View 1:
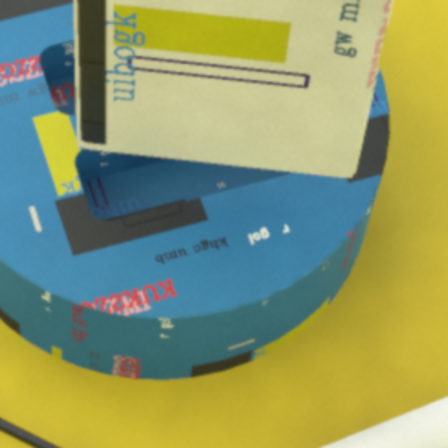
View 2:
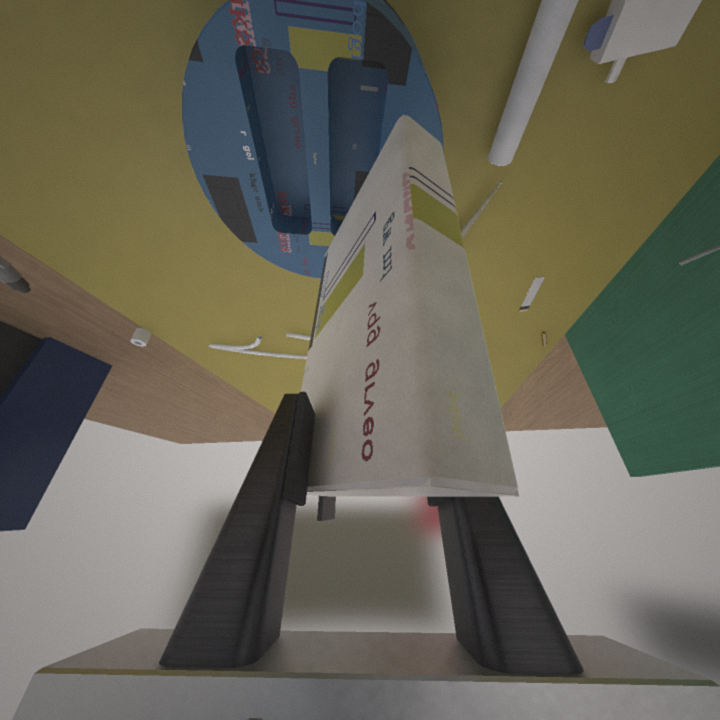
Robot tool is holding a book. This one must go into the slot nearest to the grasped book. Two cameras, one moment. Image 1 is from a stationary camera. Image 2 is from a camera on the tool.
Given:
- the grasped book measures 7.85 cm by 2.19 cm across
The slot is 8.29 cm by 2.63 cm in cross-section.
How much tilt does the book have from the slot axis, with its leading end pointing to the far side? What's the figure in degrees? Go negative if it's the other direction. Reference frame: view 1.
-2

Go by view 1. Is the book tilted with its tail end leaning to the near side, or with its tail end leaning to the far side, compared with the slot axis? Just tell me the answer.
Far side

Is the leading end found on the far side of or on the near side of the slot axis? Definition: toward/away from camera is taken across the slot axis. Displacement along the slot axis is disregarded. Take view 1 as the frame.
Near side

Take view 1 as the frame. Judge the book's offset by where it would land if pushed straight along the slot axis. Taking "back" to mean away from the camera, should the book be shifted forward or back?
back

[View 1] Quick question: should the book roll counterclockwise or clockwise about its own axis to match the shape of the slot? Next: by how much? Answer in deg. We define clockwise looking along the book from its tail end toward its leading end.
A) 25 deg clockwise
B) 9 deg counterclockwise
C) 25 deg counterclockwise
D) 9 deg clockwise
C

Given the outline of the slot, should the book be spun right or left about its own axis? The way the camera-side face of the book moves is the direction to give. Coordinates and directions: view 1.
Right

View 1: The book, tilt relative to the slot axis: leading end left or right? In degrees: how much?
Right, 1 deg

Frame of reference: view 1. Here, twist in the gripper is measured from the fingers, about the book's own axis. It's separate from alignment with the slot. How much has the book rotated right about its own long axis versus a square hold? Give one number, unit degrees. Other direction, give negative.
-31
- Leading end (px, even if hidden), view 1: [219, 133]
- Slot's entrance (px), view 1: [214, 153]
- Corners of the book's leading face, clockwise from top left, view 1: [89, 90], [359, 119], [353, 178], [79, 147]
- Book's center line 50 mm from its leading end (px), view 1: [229, 23]
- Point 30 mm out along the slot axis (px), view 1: [221, 99]
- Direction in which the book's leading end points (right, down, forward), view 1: [0.02, 0.44, 0.90]
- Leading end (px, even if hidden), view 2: [372, 211]
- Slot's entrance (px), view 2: [353, 171]
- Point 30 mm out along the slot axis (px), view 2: [352, 202]
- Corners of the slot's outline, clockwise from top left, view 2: [327, 55], [390, 63], [368, 239], [330, 236]
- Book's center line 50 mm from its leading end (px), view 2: [369, 282]
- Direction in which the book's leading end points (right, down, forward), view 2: [0.05, -0.87, 0.49]
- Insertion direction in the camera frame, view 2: [0.00, -0.87, 0.49]
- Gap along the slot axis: 29.9 mm
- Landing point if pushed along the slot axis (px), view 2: [371, 180]
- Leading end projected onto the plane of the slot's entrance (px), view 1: [212, 186]
